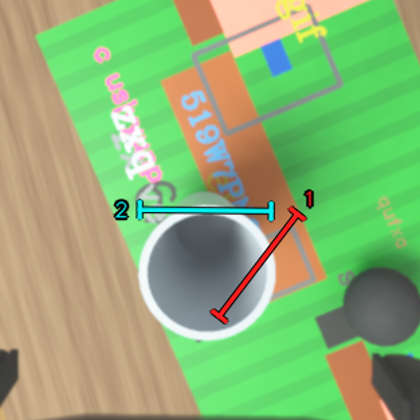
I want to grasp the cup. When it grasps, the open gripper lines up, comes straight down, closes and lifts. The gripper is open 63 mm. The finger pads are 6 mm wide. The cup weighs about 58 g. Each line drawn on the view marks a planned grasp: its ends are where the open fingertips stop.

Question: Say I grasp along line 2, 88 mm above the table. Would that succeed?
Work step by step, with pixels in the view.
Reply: Open fingertips: [139, 209] and [271, 211]
Way in: clear.
The fingers overlap it by 24 mm from their tips.
They meet a corner or a slope.
That's too steep for friction to hold.
Answer: No
